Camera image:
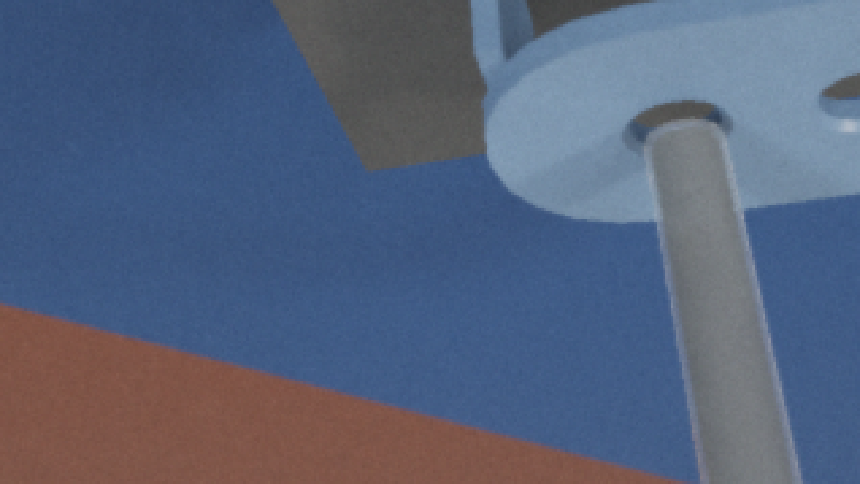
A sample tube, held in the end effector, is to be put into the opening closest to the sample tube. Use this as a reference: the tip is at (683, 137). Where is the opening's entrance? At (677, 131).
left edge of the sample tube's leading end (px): (646, 142)
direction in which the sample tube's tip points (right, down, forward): [-0.02, -0.80, 0.60]
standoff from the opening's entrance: 1 mm
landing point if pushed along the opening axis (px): (681, 127)
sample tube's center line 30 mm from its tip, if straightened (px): (733, 396)
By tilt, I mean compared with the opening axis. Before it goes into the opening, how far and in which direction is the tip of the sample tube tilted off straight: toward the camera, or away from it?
2° toward the camera
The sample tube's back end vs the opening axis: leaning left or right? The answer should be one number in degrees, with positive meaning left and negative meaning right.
0
